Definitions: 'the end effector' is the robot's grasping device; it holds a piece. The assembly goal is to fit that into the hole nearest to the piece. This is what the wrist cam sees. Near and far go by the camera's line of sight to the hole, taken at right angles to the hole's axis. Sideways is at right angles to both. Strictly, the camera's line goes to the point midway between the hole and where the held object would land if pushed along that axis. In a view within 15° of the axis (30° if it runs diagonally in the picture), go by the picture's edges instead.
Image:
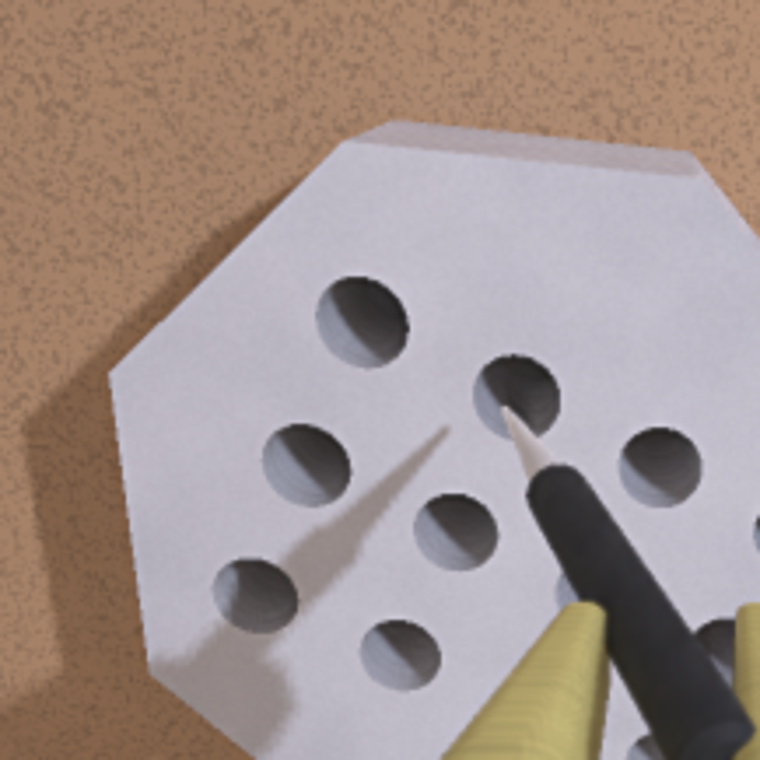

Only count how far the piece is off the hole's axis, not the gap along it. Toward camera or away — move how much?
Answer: 1.7 mm away from the camera.
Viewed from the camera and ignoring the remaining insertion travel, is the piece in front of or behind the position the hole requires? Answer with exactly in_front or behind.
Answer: in_front
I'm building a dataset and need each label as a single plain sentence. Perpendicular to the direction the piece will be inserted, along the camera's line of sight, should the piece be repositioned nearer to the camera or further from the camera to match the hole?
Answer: It should be repositioned further from the camera.
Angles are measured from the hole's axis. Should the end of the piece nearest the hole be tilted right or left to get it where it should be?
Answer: right
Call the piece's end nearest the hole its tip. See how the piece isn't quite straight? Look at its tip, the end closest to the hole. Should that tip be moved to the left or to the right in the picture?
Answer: Right
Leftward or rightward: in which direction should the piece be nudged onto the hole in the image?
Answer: Rightward
